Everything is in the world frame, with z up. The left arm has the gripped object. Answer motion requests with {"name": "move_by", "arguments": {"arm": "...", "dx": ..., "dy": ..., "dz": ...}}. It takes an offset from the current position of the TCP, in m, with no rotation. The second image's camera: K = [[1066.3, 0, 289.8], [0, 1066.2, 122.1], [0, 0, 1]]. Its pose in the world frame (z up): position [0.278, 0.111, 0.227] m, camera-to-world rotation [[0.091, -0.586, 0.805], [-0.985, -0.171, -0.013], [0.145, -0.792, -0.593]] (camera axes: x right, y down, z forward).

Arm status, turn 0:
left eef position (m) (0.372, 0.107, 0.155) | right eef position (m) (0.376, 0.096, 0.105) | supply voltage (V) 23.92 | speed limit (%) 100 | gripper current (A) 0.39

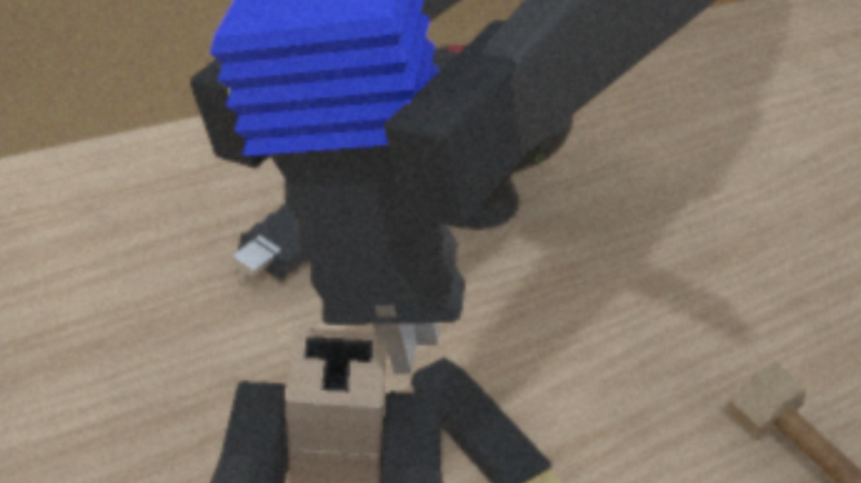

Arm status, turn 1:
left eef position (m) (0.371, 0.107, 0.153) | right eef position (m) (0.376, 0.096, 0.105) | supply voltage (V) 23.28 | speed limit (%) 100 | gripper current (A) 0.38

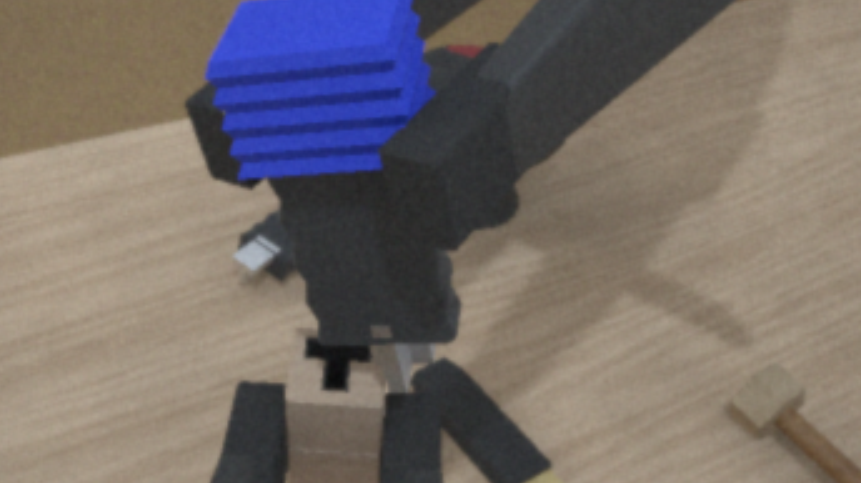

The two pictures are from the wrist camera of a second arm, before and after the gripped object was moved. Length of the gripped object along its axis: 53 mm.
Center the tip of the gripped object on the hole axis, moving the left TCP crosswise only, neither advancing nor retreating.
{"name": "move_by", "arguments": {"arm": "left", "dx": 0.002, "dy": 0.009, "dz": -0.001}}

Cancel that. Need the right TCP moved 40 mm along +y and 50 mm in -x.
{"name": "move_by", "arguments": {"arm": "right", "dx": -0.050, "dy": 0.040, "dz": 0.000}}

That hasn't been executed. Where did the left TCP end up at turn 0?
(0.372, 0.107, 0.155)
